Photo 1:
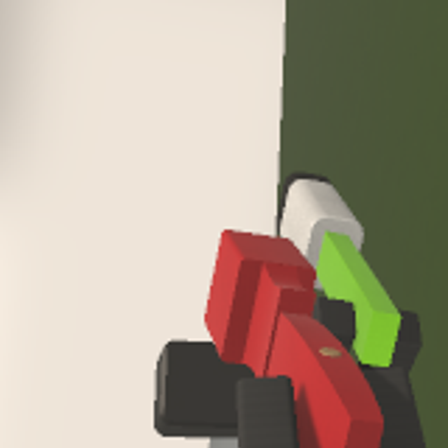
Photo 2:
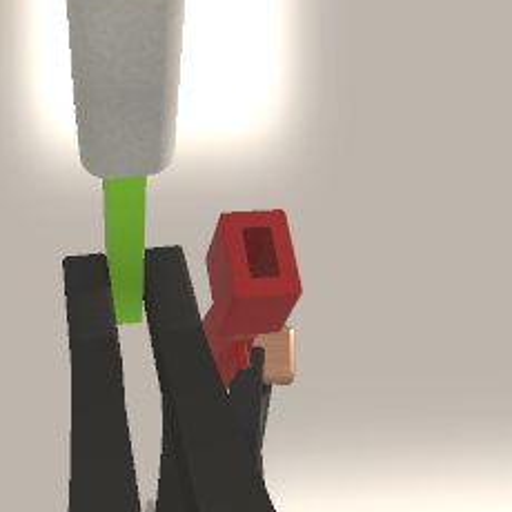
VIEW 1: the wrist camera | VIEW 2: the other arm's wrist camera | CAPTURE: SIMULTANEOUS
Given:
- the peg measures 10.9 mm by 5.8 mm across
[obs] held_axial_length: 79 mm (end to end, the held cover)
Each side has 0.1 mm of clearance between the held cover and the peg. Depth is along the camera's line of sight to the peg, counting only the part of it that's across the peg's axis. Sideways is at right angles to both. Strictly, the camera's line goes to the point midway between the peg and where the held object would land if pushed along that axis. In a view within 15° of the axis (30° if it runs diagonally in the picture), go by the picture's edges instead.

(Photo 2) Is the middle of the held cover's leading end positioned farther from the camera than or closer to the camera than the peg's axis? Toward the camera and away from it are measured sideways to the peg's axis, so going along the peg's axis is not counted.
Farther
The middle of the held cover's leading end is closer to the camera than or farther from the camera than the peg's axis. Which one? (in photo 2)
Farther
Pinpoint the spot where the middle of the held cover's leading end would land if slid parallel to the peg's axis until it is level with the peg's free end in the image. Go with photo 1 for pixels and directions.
(247, 279)
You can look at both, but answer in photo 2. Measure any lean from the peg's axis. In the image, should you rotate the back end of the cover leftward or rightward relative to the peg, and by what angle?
Rightward, 5.0°
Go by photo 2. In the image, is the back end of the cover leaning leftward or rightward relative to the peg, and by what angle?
Leftward, 5.0°
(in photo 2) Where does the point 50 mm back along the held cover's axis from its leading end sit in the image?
(220, 343)
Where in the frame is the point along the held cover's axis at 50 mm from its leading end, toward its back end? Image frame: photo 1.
(308, 377)
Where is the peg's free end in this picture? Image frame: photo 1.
(381, 339)
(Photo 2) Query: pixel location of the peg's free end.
(123, 297)
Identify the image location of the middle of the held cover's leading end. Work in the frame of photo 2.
(260, 251)
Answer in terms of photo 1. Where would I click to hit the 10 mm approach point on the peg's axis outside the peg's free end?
(391, 357)
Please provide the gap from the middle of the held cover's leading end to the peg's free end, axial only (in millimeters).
1.5 mm
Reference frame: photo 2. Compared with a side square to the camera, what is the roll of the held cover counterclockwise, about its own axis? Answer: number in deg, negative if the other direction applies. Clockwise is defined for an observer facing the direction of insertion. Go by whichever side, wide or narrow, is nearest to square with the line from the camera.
-31.5
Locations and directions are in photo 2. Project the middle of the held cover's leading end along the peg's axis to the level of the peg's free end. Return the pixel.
(261, 248)
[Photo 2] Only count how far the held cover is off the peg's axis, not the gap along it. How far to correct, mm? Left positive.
25.6 mm
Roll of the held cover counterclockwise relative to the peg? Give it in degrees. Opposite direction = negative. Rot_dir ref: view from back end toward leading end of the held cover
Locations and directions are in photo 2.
0.5
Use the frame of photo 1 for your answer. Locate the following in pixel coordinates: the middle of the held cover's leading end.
(247, 281)
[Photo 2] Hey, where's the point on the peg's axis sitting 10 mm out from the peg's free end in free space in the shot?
(124, 318)
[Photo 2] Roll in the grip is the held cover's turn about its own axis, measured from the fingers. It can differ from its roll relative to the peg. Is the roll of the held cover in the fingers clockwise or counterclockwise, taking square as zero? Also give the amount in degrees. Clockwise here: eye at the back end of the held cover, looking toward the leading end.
Clockwise, 15.1 deg
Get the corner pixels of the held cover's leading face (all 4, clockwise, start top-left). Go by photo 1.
(221, 228), (293, 238), (272, 333), (202, 324)
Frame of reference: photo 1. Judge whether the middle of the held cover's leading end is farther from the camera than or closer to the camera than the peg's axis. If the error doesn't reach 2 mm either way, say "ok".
Closer
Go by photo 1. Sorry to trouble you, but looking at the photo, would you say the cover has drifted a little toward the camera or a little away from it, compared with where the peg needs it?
toward
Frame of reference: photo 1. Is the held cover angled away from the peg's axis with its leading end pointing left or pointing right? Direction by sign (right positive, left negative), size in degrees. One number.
-4.6
